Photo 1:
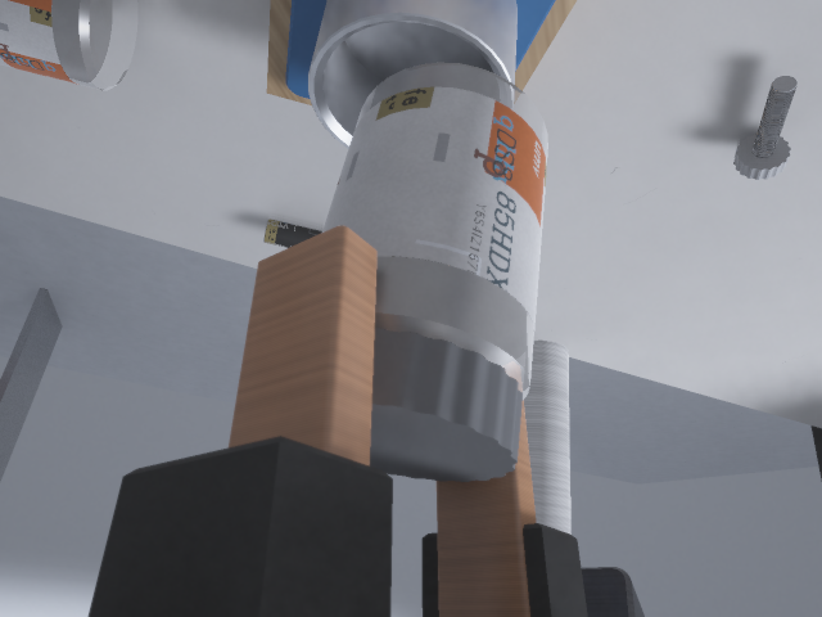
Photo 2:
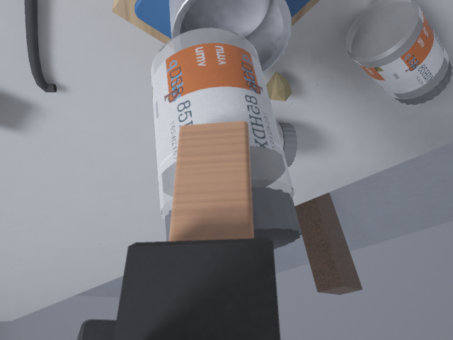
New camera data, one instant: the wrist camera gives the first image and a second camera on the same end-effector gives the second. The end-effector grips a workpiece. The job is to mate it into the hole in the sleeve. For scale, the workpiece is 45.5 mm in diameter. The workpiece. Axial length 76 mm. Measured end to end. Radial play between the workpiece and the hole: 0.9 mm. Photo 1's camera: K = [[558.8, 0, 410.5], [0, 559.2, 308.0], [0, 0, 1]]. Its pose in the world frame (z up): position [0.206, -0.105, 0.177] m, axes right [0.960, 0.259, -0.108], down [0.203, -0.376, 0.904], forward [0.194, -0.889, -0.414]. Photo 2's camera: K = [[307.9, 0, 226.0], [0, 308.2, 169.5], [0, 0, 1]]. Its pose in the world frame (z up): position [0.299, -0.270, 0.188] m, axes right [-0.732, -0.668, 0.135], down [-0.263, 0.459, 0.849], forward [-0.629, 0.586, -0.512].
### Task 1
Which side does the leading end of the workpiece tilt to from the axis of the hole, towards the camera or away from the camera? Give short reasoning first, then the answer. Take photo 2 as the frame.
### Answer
Leading end at (205, 69)
20 mm back along its center line: (211, 107)
If it were straight, that would be at (210, 104)
The difference has a component of 3.8 px away from the camera
At about 1.76 px/mm, that's 3.8 / 1.76 = 2.2 mm
Its rear end leans asin(2.2 / 20) = 6° that way, so its leading end points towards the camera
Answer: Towards

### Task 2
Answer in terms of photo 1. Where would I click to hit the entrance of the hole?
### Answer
(409, 105)

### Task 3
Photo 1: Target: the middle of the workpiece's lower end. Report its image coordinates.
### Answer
(452, 140)

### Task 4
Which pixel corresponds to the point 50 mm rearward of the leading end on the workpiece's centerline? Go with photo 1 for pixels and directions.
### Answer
(417, 319)

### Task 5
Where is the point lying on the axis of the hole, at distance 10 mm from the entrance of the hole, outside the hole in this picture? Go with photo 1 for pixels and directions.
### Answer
(405, 134)

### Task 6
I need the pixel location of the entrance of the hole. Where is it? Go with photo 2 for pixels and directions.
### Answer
(232, 40)

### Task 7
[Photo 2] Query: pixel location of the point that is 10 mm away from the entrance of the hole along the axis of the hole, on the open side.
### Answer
(235, 54)

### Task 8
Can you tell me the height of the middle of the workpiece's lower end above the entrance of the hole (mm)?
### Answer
16.7 mm

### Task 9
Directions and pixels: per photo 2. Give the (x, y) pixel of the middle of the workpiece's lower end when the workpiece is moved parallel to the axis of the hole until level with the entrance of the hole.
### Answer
(201, 44)

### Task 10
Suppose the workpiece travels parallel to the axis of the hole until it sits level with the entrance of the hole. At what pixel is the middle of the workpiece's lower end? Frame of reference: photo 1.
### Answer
(457, 88)

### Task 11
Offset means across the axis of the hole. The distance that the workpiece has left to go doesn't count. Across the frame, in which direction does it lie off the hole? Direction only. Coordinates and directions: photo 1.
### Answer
right

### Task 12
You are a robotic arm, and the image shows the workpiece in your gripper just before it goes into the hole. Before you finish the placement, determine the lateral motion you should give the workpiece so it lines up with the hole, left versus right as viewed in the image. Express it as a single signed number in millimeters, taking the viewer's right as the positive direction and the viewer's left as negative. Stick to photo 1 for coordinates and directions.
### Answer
-11.6 mm
